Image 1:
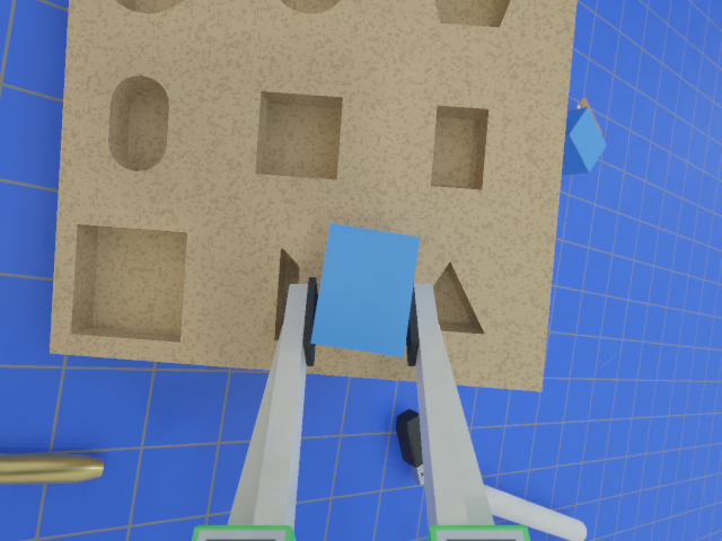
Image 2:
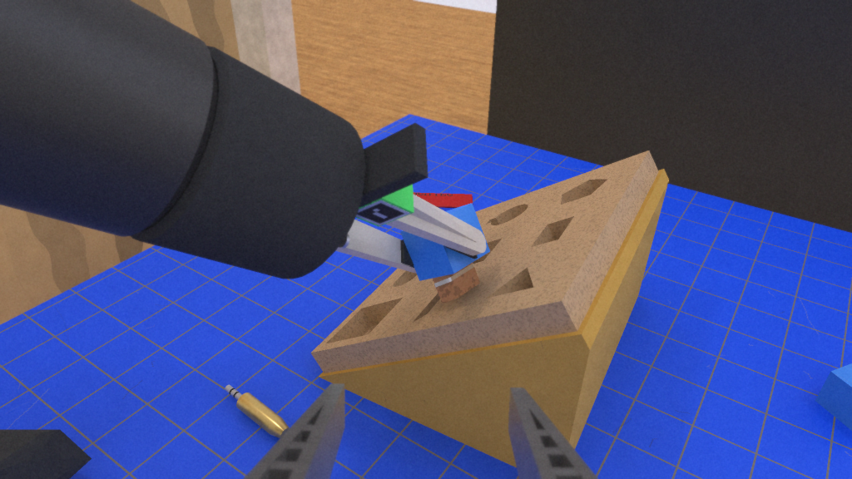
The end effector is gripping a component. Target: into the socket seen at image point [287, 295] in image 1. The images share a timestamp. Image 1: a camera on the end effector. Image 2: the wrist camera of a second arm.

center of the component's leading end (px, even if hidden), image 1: (360, 302)
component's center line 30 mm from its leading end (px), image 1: (365, 292)
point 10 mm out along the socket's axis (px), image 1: (282, 298)
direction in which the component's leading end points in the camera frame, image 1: [-0.04, 0.15, 0.99]
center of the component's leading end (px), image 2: (464, 291)
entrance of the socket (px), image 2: (431, 304)
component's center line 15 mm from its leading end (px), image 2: (453, 260)
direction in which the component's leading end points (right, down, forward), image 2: [0.36, 0.93, 0.10]
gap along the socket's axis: 2.6 mm
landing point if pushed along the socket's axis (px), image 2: (467, 295)
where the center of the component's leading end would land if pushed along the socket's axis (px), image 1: (360, 302)

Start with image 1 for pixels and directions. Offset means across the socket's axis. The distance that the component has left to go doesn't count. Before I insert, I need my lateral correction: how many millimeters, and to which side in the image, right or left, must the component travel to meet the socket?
22.3 mm, left

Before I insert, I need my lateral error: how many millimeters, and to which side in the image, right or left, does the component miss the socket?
22.3 mm, right

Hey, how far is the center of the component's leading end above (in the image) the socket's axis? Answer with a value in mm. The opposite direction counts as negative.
-1.9

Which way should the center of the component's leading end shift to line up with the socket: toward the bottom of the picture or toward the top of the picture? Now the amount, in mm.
up, 1.9 mm

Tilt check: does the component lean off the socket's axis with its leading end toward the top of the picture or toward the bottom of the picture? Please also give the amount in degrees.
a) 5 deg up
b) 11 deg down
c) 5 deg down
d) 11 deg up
b

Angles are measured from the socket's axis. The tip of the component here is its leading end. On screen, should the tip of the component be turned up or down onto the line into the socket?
up

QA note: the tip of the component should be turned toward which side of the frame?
Right

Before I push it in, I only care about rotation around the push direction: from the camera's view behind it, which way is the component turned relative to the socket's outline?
Clockwise

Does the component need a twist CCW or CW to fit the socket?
It needs a 4° twist CCW.
